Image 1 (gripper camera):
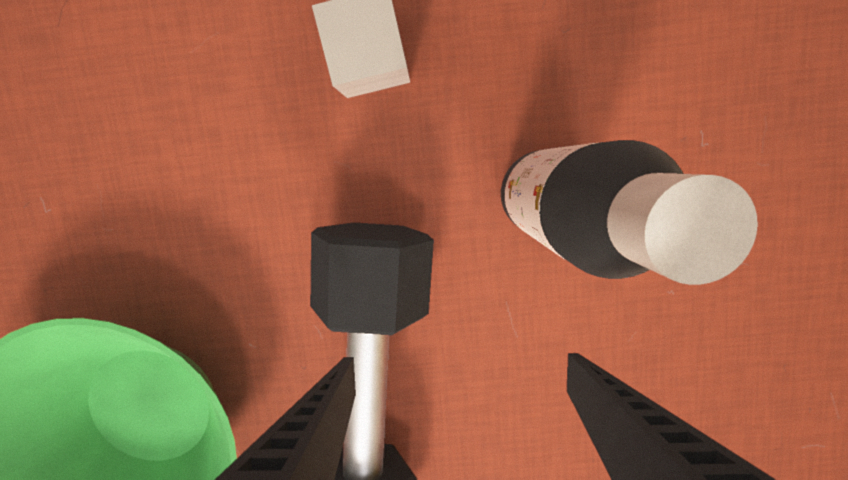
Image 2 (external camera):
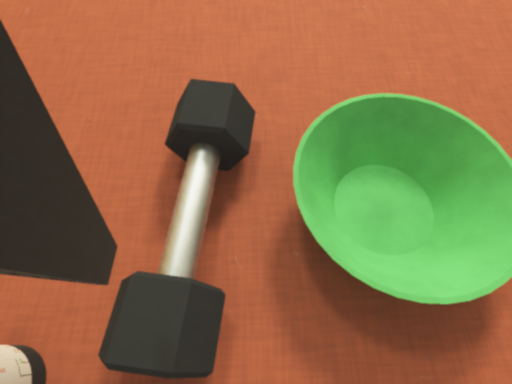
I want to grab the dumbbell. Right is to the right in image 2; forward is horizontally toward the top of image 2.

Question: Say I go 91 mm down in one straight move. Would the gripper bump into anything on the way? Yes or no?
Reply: Yes
